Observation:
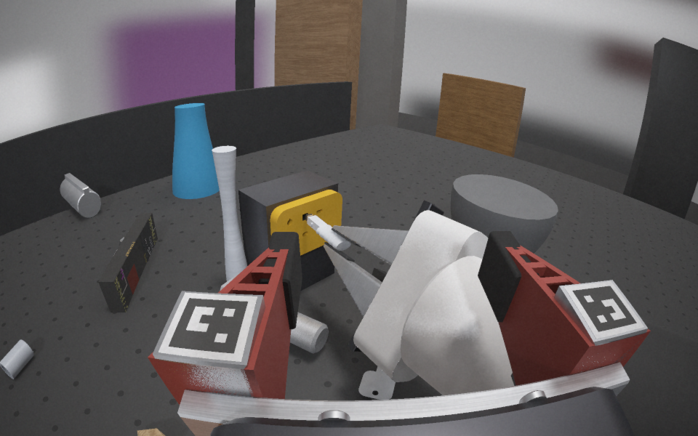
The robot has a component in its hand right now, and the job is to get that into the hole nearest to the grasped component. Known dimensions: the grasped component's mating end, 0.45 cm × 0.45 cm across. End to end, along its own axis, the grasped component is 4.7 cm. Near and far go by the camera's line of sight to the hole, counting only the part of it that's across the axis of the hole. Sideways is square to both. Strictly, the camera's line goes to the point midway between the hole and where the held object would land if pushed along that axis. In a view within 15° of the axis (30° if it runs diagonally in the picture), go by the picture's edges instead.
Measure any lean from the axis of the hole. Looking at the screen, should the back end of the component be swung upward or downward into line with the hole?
upward
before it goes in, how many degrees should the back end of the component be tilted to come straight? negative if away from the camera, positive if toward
-6°
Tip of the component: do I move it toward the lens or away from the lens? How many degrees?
Toward the lens, 6°
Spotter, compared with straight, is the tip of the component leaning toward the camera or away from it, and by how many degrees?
Away from the camera, 6°
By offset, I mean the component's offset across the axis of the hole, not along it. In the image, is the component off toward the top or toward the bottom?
Top
